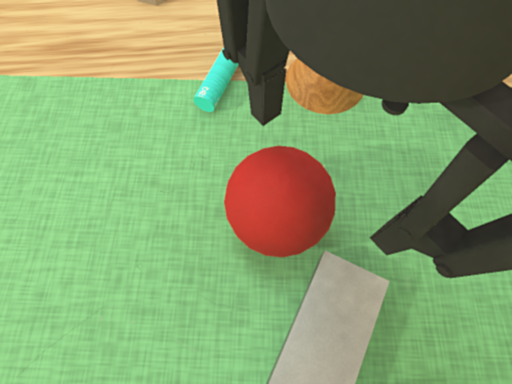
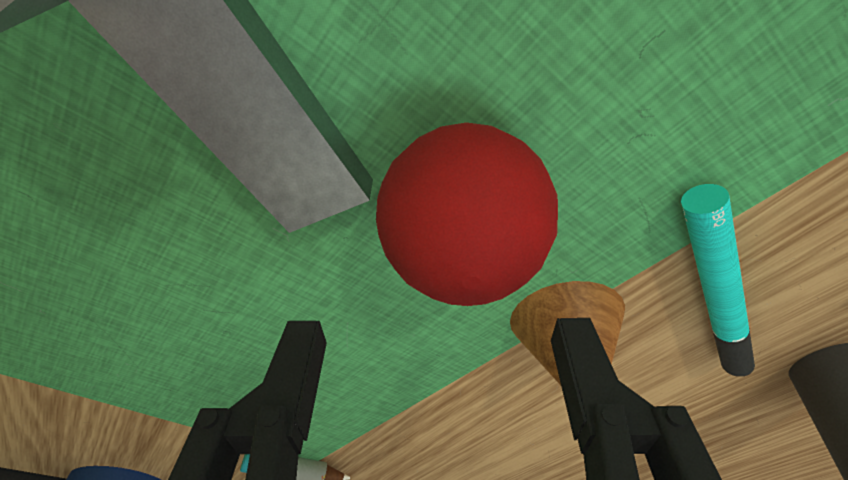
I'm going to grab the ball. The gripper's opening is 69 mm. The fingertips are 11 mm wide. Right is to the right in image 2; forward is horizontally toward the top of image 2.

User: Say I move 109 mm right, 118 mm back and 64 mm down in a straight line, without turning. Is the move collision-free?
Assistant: No
